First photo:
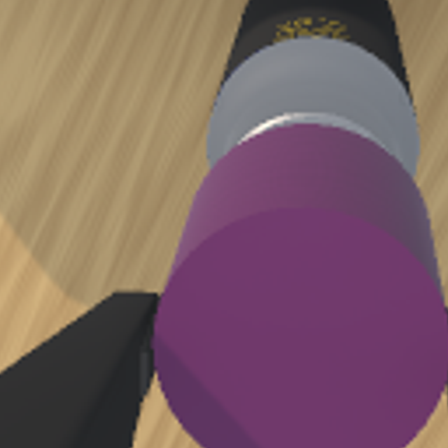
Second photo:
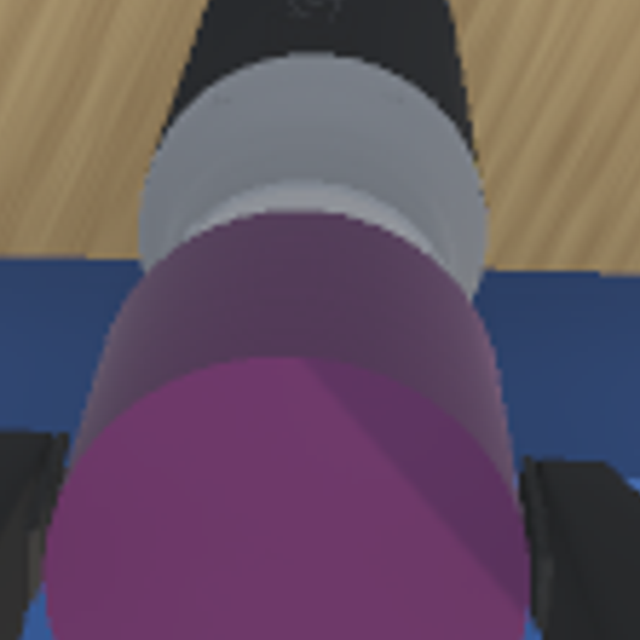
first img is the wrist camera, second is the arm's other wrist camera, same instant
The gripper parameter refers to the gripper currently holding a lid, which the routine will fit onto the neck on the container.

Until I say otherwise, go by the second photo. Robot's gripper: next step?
It's lined up and straight, so slide it straight on.
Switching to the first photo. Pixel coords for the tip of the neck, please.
(310, 207)
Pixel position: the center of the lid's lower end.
(308, 243)
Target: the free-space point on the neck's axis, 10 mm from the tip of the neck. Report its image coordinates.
(308, 234)
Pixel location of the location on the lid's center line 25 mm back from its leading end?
(302, 331)
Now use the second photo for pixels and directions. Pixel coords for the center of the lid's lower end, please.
(298, 402)
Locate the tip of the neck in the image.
(303, 335)
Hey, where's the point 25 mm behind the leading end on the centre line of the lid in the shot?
(288, 553)
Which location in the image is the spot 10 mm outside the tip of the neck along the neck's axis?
(299, 381)
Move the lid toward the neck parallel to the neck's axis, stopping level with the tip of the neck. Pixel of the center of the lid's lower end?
(303, 338)
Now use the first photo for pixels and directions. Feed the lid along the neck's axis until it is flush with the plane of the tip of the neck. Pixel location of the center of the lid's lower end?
(310, 205)
